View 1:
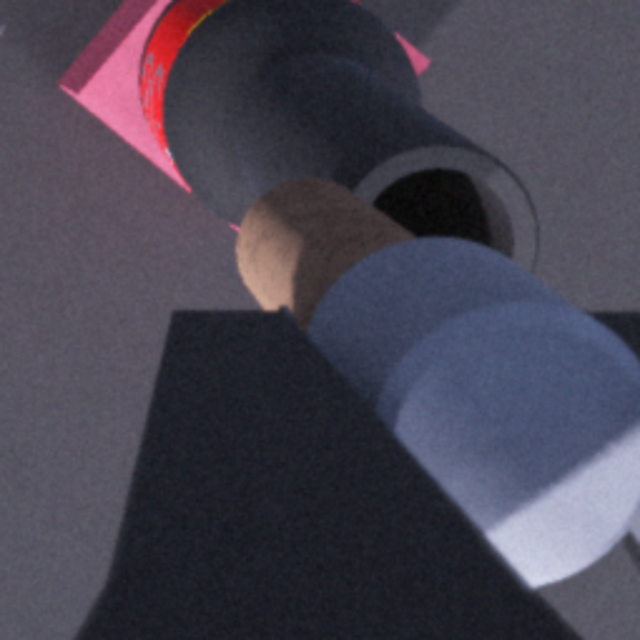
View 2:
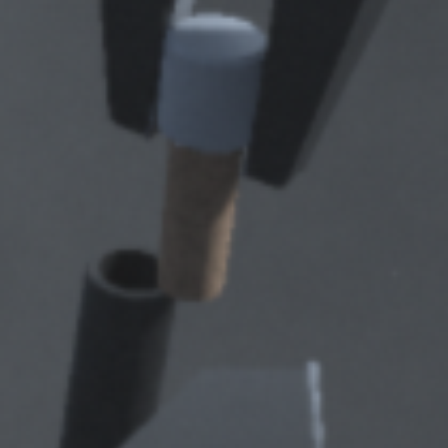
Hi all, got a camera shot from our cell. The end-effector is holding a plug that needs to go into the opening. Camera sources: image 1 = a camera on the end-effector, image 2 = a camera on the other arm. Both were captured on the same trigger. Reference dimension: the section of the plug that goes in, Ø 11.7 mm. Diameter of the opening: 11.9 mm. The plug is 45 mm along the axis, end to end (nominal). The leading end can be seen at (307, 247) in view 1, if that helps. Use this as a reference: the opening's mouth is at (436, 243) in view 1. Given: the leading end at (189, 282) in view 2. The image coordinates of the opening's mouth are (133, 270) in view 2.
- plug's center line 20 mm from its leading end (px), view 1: (384, 321)
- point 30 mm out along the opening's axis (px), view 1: (563, 358)
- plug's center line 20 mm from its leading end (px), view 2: (202, 177)
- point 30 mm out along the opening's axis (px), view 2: (158, 116)
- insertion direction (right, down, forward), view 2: [-0.16, 0.86, 0.48]
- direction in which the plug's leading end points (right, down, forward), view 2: [-0.11, 0.88, 0.46]
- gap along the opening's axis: 2.3 mm
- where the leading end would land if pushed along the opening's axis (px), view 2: (187, 293)
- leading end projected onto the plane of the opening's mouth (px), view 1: (301, 240)
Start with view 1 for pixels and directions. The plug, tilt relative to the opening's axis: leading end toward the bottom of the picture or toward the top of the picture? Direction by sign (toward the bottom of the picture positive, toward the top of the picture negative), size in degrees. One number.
0
